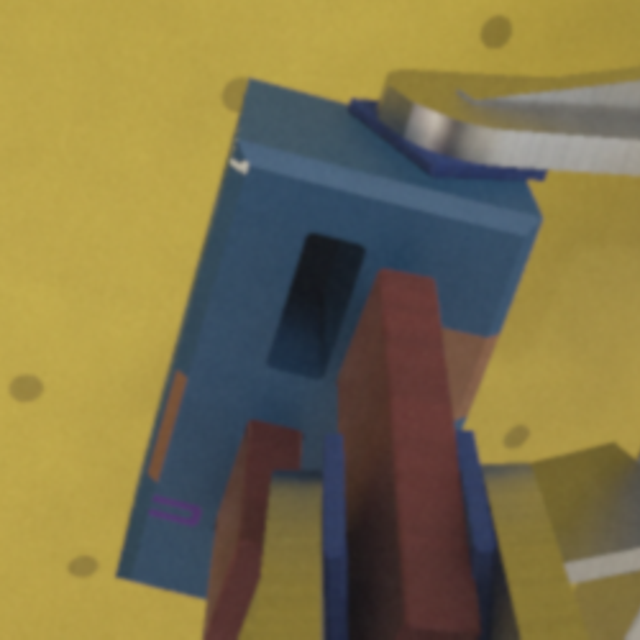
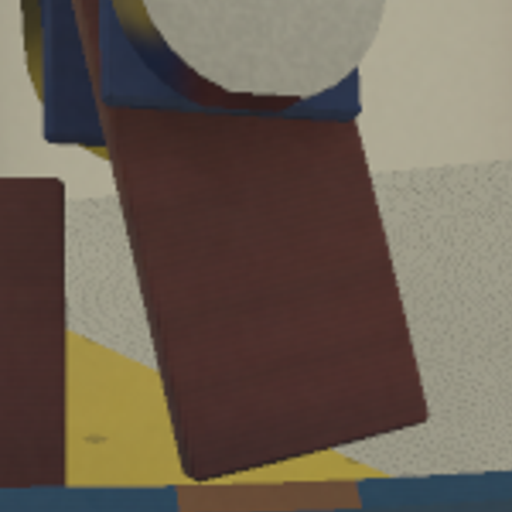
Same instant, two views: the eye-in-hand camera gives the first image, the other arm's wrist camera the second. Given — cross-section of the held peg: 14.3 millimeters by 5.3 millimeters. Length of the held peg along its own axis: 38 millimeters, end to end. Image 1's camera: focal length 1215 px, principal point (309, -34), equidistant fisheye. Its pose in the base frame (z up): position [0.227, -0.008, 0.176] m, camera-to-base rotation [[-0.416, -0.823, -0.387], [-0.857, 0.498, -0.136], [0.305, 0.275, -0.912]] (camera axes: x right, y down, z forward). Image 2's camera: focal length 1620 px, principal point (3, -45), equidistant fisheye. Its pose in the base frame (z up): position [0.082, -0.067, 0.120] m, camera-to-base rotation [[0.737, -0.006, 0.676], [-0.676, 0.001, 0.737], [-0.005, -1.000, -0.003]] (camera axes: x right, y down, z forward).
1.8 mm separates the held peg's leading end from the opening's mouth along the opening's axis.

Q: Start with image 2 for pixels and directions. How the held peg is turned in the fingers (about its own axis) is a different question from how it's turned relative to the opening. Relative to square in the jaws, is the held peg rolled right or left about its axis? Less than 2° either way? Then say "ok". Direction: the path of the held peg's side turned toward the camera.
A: left

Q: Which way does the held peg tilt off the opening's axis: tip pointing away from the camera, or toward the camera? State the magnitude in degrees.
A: away, 6.4°

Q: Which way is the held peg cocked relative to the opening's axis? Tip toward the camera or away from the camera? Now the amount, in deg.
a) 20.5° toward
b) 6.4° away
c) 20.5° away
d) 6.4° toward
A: b

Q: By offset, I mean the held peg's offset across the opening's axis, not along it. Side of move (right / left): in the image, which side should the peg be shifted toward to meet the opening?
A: Left

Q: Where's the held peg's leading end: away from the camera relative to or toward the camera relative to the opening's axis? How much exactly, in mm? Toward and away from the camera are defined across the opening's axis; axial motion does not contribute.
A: toward, 6 mm

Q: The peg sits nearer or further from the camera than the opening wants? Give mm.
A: Nearer, 6 mm.

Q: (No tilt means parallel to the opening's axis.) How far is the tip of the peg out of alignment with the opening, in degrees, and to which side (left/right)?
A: 11.6 degrees, right

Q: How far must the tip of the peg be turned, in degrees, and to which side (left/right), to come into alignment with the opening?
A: 11.6 degrees, left

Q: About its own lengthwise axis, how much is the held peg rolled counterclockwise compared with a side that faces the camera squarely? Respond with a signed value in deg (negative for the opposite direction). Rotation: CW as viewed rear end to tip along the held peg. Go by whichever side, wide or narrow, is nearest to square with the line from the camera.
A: 11.3
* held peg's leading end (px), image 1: (384, 330)
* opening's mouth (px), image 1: (315, 308)
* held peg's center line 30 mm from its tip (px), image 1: (404, 598)
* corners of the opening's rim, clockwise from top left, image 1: (307, 230), (368, 246), (322, 381), (264, 367)
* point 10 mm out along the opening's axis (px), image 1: (314, 362)
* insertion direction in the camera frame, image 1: [0.01, -0.19, 0.98]
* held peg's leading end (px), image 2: (306, 451)
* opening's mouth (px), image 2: (282, 482)
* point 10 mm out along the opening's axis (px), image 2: (278, 324)
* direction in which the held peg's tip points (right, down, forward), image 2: [0.22, 0.94, -0.25]
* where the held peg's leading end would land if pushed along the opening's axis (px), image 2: (307, 481)
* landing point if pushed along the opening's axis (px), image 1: (383, 321)
